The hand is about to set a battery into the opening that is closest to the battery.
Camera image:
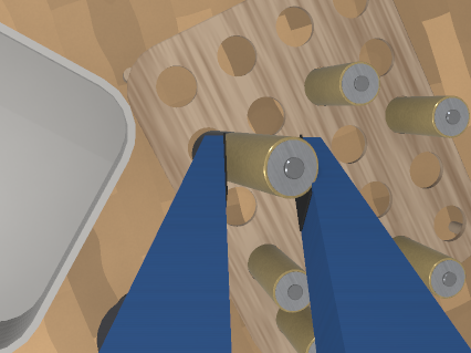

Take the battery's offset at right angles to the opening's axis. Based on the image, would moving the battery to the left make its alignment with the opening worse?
Yes
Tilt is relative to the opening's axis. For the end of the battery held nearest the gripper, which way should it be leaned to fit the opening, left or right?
left
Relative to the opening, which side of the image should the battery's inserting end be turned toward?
Right
